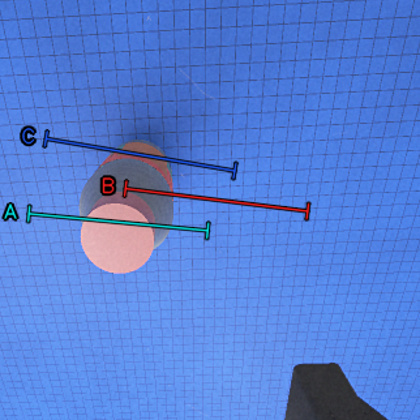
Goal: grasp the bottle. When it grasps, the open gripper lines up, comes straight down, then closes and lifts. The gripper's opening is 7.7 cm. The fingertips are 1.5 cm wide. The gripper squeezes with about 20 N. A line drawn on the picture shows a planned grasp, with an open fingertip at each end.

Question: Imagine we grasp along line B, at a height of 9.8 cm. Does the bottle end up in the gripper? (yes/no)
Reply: no
